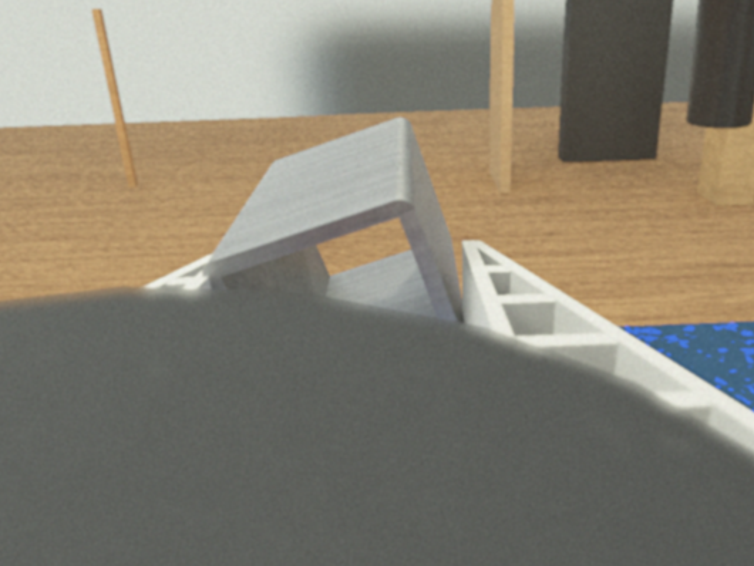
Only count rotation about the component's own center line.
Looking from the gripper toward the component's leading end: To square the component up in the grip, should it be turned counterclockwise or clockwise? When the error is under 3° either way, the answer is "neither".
clockwise
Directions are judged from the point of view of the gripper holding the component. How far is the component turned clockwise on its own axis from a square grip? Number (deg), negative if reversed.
-17
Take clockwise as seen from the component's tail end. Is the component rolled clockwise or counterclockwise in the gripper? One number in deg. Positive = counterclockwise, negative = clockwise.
17
